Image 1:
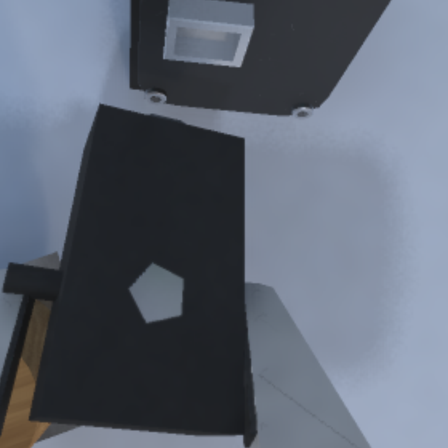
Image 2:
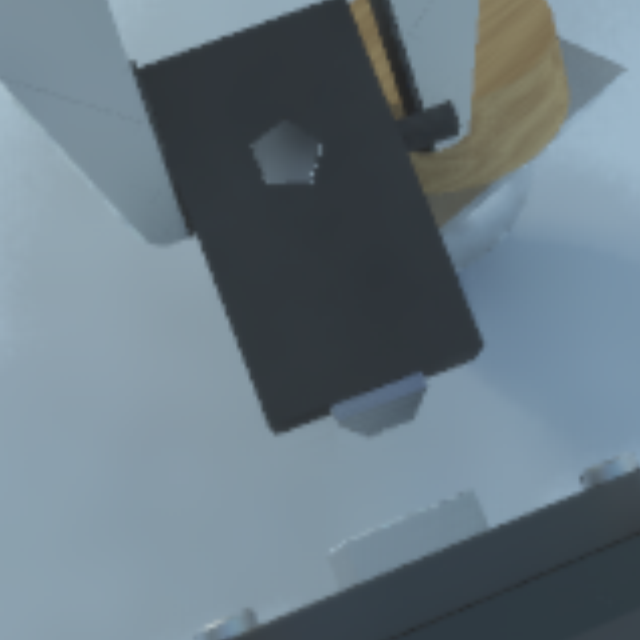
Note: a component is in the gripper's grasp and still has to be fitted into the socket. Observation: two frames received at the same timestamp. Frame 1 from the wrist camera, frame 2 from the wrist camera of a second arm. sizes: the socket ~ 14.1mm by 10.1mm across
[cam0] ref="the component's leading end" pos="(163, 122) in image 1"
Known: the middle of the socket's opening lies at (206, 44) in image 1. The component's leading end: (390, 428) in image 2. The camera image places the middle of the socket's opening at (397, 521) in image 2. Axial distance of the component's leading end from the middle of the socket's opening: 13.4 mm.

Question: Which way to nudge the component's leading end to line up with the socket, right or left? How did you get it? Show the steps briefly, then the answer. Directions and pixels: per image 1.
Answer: Tip at (163, 122), socket at (206, 44)
Gap along the axis ≈ 13.4 mm
Pushed straight in, it lands at (167, 75)
Its miss has a component of 36.5 px left
Scale that way ≈ 4.23 px/mm
Offset = 36.5 / 4.23 = 8.6 mm
=> Right
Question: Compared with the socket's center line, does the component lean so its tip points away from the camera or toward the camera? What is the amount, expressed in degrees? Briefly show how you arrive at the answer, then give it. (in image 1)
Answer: If it were straight, the component would be seen about 60° from end-on
It's seen about 57° from end-on
Its tail end leans 60 - 57 = 3° toward the camera, so its tip points away from the camera
=> Away, 3°
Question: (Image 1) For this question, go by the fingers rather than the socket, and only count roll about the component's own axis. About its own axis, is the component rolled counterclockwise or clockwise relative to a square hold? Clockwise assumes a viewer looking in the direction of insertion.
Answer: Clockwise
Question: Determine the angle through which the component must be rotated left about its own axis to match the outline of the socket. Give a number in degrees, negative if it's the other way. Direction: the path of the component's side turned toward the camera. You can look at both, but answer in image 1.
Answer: 13
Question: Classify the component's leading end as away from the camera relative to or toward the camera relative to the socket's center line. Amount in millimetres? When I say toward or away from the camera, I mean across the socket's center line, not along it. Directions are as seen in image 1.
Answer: Away, 13.0 mm
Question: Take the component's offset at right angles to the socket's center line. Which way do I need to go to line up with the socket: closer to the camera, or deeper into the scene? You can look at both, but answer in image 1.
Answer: Closer to the camera.
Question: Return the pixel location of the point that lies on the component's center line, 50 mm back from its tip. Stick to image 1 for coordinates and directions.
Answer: (138, 355)
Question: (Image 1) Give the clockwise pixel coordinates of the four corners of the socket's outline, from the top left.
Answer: (177, 26), (241, 33), (232, 61), (173, 55)
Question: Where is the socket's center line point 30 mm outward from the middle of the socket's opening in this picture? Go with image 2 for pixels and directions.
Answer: (313, 319)
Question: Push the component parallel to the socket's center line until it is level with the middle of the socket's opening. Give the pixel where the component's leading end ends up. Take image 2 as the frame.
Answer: (426, 514)
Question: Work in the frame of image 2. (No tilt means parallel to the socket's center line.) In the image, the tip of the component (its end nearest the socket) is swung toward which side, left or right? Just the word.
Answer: left
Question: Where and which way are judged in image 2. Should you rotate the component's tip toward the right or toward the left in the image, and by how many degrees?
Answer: Toward the right, 2°
